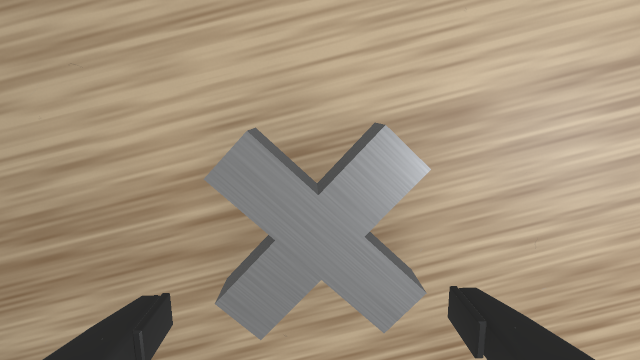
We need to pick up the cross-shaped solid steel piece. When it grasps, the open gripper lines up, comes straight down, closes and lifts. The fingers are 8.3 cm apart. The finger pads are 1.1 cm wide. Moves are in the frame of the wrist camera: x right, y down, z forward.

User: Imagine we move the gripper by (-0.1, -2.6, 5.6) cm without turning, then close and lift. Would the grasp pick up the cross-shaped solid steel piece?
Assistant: Yes.

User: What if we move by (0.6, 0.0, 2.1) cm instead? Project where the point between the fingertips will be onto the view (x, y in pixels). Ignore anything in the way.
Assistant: (328, 284)
